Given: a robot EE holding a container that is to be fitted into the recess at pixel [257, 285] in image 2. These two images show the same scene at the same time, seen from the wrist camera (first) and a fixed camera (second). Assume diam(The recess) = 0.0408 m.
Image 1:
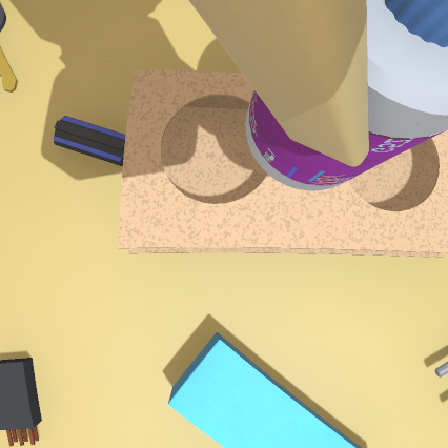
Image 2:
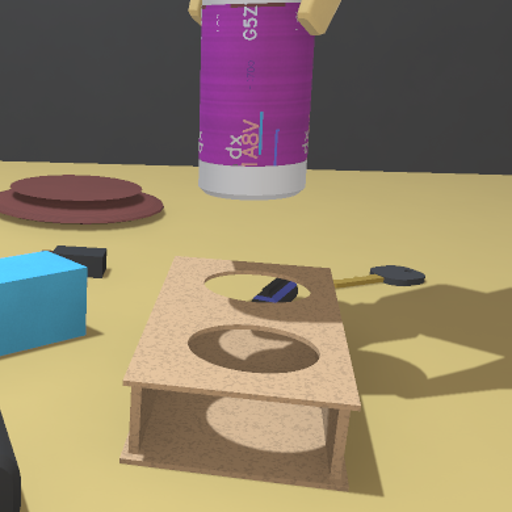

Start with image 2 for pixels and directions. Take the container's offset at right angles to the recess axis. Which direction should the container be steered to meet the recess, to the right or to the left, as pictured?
It should be steered to the right.
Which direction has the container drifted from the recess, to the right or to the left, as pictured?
It has drifted to the left.
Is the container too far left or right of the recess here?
left
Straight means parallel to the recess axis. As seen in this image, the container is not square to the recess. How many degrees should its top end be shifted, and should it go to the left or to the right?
3 degrees, to the right
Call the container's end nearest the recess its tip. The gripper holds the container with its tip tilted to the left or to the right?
The tip is tilted to the right.
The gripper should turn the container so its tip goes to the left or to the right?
So the tip goes to the left.
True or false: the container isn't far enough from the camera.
True
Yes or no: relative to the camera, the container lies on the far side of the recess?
No
